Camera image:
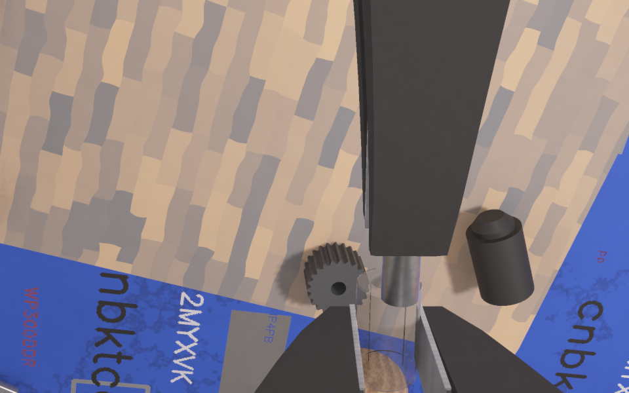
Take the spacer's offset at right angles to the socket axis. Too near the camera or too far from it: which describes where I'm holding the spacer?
Too near the camera.
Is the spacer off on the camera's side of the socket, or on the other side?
the camera's side
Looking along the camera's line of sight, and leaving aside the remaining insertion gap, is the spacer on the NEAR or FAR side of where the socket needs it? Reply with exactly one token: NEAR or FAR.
NEAR
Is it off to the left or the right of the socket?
right
